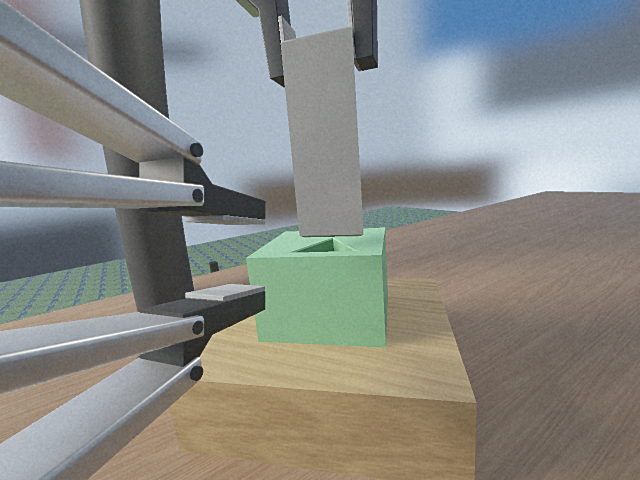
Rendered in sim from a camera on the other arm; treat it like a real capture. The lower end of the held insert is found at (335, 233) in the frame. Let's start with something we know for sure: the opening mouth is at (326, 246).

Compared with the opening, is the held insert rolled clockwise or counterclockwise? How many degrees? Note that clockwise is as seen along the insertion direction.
4° clockwise
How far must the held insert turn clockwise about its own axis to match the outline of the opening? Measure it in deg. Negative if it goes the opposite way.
-4
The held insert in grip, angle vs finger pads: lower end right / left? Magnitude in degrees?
2° left
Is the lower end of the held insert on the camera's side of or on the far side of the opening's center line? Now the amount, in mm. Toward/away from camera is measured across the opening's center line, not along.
Hard to tell from this view: somewhere between 8.0 mm to the camera's side and 3.0 mm to the far side. A closer look or another angle would help.
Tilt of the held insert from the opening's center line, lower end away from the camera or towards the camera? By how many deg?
1° towards
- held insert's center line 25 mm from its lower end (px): (332, 192)
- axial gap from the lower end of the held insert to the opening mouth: 8.7 mm
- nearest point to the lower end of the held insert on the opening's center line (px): (325, 233)
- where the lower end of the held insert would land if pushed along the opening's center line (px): (336, 247)
